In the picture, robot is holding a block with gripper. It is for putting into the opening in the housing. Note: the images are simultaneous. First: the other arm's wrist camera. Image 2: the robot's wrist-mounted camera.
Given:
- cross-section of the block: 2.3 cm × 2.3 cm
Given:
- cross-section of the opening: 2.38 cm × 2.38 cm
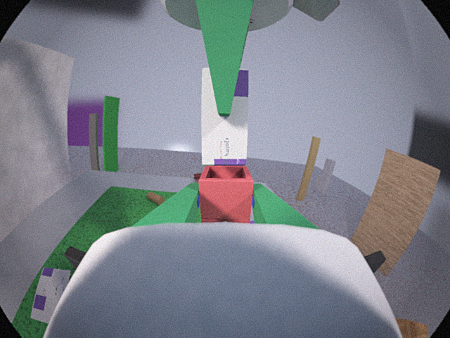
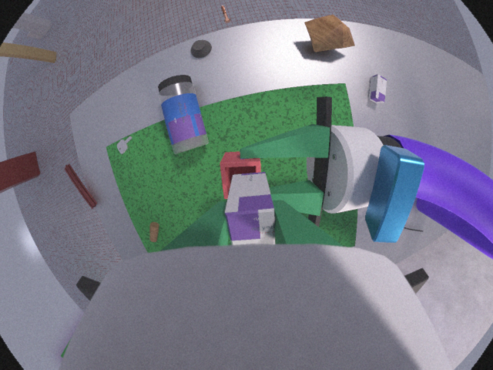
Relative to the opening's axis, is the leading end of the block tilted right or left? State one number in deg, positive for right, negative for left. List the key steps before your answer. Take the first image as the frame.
Leading end at (223, 160)
20 mm back along its center line: (223, 126)
If it were straight, that would be at (223, 126)
The difference has a component of 0.0 px right
At about 1.77 px/mm, that's 0.0 / 1.77 = 0.0 mm
Its rear end leans asin(0.0 / 20) = 0° that way
Answer: 0
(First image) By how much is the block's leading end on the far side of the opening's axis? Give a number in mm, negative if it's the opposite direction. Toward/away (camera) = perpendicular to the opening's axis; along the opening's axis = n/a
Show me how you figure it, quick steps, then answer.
The first image: leading end at (223, 160), opening at (226, 172)
The second image: leading end at (250, 187), opening at (241, 180)
Let g be the gap along the axis, d the offset away from the first image's camera, and s the offset to the right in the first image
s ≈ -1.7 mm
In the first image it looks 6.5 mm out along the axis: 0.95 g + 0.31 d = 6.5
In the second image it looks 7.2 mm across the axis (right is positive): -0.99 d - 0.16 s = 7.2
Solving: g = 9.1 mm, d = -7.0 mm
Answer: -7.0
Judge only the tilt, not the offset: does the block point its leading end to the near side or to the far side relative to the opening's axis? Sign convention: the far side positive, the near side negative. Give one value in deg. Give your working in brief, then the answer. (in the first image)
If it were straight, the block would be seen about 76° from end-on
It's seen about 76° from end-on
Its rear end leans 76 - 76 = 0°
Answer: 0
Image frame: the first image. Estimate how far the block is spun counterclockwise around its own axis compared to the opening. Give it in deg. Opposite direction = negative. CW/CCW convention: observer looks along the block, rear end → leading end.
3
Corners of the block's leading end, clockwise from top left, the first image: (206, 157), (239, 157), (243, 165), (204, 165)
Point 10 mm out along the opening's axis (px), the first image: (226, 156)
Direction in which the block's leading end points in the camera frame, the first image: [-0.01, 0.95, 0.32]
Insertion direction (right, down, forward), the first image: [-0.01, 0.95, 0.32]
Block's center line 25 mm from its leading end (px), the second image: (250, 204)
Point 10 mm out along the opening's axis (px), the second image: (240, 186)
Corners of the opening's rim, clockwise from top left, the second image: (224, 167), (255, 165), (256, 193), (227, 195)
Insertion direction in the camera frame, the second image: [0.00, -0.44, 0.90]
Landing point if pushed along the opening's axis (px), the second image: (250, 182)
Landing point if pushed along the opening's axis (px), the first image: (223, 175)
